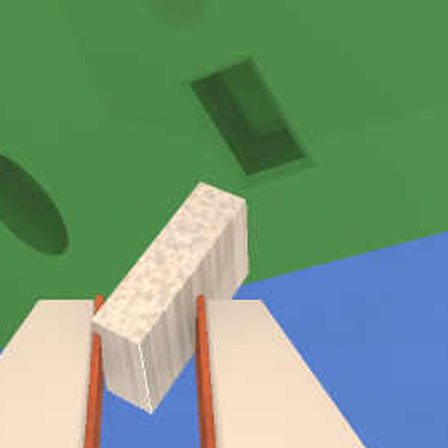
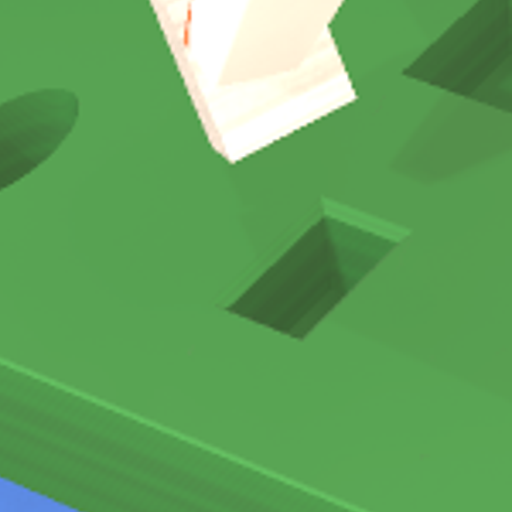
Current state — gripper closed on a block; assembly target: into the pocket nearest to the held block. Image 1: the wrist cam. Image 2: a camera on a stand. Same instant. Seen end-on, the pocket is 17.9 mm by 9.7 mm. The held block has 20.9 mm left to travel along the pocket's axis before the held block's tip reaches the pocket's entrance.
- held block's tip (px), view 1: (225, 228)
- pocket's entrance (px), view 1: (245, 125)
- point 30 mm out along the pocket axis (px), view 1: (204, 264)
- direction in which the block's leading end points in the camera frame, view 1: [0.54, -0.62, 0.57]
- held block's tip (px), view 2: (284, 122)
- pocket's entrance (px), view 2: (312, 266)
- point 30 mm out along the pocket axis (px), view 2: (290, 42)
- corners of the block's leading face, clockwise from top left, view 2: (212, 146), (335, 83), (356, 98), (231, 163)
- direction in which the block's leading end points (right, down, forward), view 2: [0.31, 0.89, 0.32]
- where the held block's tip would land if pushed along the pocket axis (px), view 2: (299, 277)
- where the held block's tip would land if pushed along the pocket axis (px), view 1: (251, 136)
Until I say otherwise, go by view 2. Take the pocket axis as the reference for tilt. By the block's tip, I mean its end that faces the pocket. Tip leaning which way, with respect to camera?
Toward the camera.
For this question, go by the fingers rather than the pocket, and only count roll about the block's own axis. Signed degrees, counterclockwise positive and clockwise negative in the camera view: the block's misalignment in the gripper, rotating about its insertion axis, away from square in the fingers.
6°
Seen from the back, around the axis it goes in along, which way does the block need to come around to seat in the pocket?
Counterclockwise
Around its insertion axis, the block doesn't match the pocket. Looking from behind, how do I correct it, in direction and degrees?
Counter-clockwise by 30°
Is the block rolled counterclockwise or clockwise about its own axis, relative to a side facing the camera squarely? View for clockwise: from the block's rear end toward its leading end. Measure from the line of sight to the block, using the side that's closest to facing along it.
counterclockwise
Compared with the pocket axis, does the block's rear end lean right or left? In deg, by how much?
16° left
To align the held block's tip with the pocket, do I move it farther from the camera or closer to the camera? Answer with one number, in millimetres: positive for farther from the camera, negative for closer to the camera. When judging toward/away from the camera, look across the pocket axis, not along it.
1.5
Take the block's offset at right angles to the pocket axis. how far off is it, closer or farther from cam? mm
closer, 1.5 mm
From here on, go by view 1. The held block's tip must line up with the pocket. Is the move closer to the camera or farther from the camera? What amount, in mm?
1.7 mm closer
